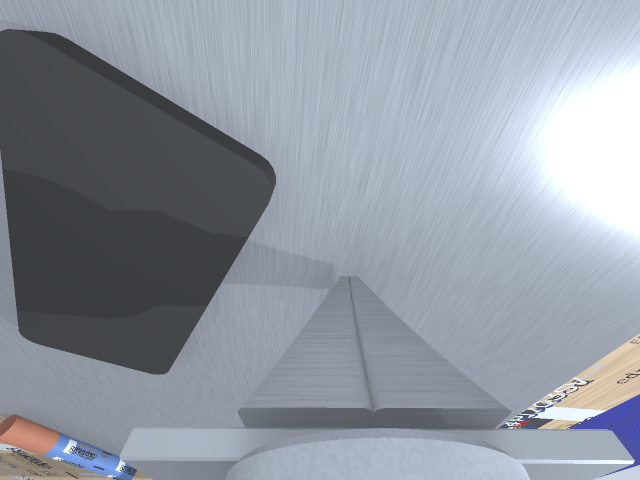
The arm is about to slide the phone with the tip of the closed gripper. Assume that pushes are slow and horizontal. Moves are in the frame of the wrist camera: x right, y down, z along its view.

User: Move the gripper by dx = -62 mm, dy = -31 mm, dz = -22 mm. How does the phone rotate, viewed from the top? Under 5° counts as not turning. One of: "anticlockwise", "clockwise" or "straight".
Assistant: anticlockwise
